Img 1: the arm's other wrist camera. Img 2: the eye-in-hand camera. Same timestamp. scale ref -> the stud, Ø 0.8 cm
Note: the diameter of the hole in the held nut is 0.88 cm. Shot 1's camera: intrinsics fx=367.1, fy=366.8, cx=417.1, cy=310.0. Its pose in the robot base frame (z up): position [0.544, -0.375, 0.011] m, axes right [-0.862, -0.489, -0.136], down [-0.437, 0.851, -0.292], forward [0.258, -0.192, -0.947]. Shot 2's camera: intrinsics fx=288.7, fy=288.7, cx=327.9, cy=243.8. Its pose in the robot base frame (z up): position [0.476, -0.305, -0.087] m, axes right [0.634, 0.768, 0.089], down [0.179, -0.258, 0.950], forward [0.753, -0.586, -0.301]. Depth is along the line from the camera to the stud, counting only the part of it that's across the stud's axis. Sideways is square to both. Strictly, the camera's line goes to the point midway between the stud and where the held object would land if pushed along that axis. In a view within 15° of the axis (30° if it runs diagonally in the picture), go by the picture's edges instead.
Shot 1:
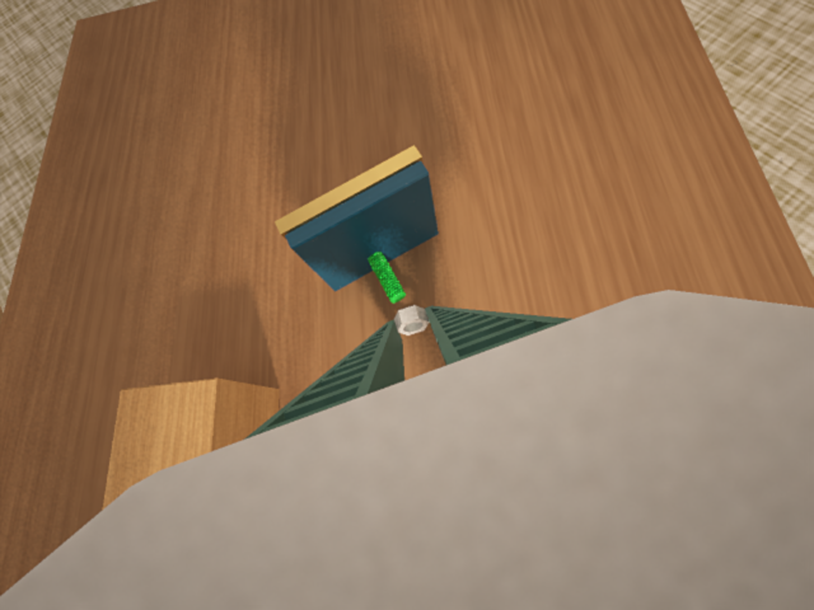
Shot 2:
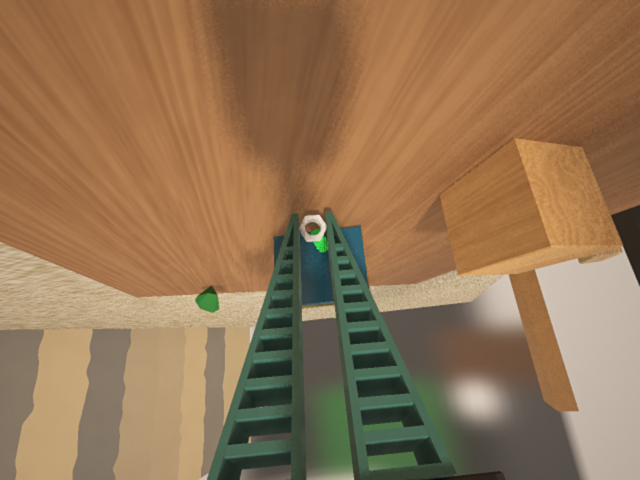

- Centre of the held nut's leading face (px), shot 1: (409, 313)
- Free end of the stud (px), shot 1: (398, 298)
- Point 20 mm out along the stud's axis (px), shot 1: (419, 335)
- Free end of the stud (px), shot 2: (317, 235)
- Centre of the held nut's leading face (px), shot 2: (312, 229)
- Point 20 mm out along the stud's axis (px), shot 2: (310, 222)
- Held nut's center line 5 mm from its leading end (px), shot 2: (313, 228)
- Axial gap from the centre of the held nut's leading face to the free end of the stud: 9 mm
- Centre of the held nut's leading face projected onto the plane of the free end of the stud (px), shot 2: (315, 234)
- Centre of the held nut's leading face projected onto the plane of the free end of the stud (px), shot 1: (400, 297)
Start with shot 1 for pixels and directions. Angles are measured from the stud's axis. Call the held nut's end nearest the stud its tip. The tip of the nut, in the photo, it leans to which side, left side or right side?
right
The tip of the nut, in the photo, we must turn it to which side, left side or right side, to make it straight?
left
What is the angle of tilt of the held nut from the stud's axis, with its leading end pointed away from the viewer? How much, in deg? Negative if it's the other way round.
+10
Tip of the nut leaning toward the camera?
No
